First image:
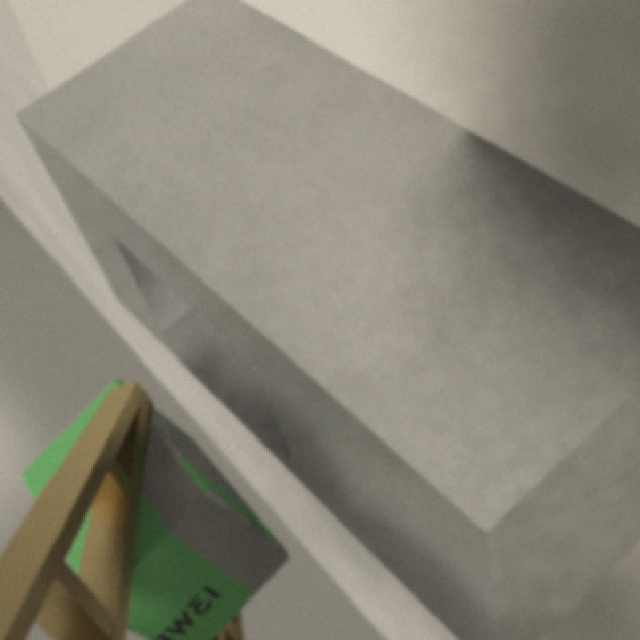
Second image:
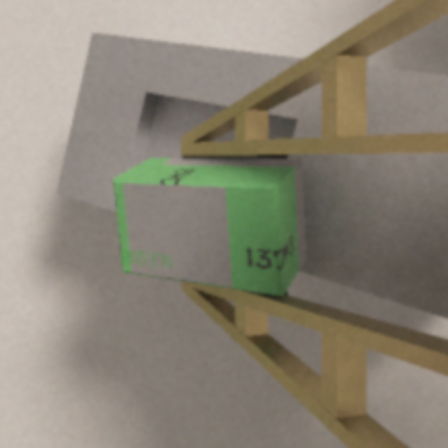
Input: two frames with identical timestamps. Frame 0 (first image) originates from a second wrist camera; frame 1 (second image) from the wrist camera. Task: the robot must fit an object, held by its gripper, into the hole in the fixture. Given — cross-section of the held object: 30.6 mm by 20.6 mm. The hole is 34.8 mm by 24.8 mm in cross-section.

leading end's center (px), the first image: (201, 462)
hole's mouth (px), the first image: (202, 347)
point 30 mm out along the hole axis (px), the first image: (34, 480)
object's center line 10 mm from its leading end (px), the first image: (152, 513)
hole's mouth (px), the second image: (202, 155)
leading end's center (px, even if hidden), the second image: (224, 204)
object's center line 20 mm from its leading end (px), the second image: (191, 233)
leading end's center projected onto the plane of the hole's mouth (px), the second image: (235, 201)
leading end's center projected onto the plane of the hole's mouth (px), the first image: (255, 417)
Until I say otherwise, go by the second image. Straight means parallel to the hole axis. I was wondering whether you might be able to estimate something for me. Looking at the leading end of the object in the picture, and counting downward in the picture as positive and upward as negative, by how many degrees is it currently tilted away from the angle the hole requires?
-13°
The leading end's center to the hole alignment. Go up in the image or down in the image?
up
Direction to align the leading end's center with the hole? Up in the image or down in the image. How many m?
up, 0.0107 m
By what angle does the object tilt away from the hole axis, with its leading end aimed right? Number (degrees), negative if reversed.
4
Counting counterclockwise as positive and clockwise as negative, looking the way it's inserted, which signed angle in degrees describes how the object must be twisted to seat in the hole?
-14°
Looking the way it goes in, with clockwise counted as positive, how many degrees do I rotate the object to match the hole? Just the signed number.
+14
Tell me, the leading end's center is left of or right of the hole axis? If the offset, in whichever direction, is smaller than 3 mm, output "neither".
right
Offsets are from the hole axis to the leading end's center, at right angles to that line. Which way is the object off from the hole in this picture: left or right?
right
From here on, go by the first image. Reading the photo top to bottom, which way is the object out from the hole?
Toward the bottom
